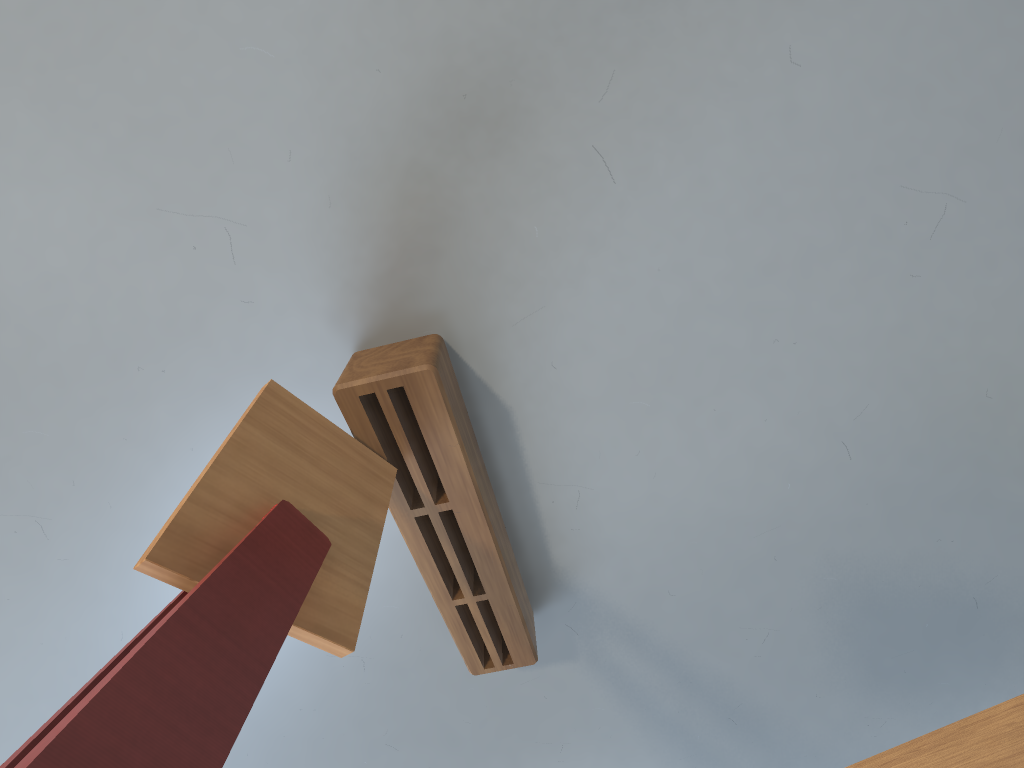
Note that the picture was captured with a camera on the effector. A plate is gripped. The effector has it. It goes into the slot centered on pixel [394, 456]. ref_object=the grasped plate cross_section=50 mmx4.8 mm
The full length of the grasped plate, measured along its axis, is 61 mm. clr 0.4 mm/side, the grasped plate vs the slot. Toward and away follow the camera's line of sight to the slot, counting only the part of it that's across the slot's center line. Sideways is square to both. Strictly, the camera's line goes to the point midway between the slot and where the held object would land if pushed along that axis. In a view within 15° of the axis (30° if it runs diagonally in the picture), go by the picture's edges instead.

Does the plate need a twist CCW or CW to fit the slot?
It needs a 26.8° twist CW.

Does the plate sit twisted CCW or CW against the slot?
It sits twisted 26.8° CCW.

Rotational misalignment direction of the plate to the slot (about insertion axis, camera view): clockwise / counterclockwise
counterclockwise

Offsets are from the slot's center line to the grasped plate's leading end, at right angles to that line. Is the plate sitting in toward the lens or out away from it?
in

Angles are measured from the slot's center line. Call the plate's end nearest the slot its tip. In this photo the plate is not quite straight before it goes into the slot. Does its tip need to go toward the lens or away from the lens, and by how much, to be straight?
Away from the lens, 5.7°

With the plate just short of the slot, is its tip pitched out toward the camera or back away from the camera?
Out toward the camera

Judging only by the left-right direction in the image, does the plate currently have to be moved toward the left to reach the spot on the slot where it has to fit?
No

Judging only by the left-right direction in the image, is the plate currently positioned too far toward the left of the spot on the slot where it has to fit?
Yes
